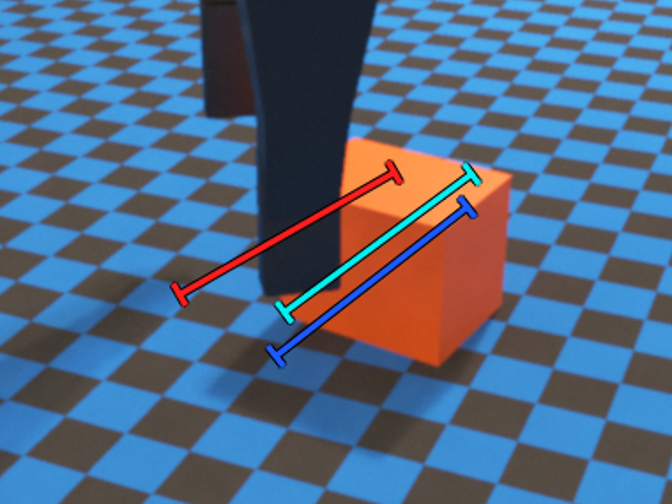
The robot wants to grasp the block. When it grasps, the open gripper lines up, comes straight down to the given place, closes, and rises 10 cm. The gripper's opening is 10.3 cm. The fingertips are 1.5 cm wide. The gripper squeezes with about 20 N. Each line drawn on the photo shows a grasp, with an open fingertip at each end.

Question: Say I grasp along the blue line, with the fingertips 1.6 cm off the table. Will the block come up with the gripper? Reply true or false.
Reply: true
